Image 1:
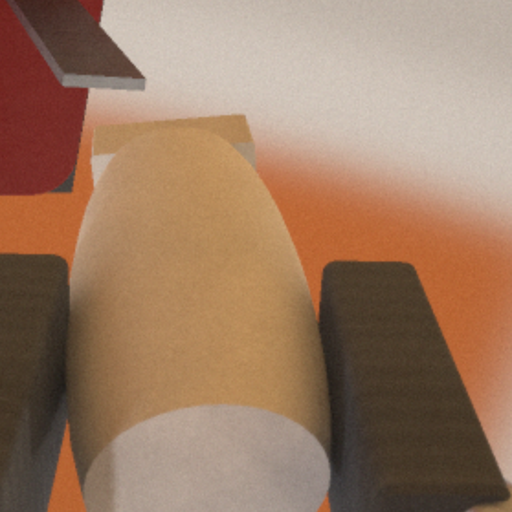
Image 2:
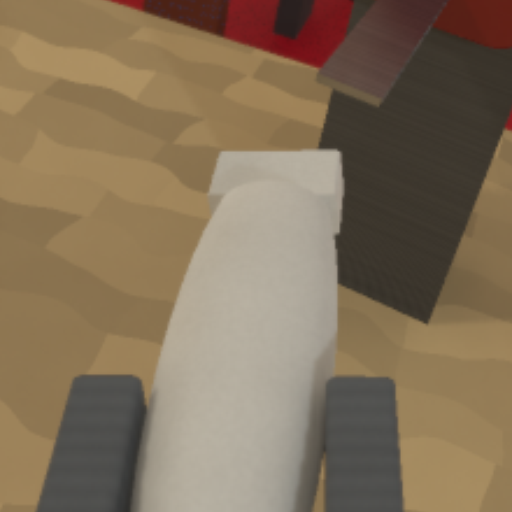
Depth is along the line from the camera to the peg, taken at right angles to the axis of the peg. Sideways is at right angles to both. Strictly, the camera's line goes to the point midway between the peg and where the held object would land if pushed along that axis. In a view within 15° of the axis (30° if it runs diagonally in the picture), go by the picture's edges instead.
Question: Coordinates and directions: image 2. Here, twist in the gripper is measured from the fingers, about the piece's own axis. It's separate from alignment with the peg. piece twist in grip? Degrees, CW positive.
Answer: -5°
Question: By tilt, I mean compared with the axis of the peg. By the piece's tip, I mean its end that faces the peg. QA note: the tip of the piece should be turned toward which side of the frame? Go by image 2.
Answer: Right
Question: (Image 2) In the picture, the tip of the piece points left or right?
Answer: left
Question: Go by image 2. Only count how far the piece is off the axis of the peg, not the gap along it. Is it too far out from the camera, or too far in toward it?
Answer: Too far out from the camera, 2 mm.
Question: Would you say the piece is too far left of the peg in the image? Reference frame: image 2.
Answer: Yes
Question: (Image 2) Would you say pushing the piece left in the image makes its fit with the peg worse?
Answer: Yes
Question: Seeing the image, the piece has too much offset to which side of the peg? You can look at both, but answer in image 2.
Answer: The left
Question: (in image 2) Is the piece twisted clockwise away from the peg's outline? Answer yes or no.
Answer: No
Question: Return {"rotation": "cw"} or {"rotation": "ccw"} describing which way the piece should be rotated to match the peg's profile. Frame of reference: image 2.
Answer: {"rotation": "cw"}
